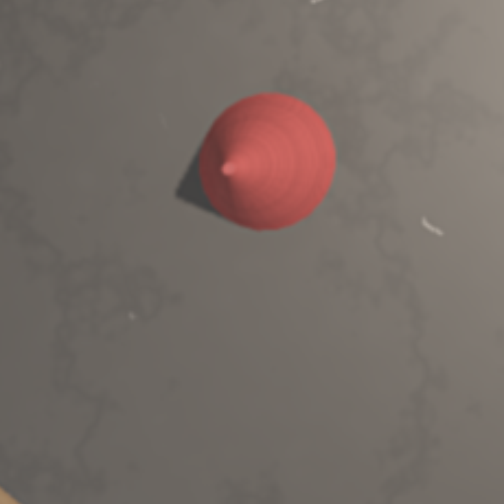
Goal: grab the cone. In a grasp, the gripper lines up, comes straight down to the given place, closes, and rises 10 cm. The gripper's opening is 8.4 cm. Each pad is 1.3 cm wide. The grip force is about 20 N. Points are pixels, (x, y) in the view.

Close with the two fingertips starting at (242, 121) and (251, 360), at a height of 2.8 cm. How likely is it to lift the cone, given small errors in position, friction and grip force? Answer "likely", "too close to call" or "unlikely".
too close to call
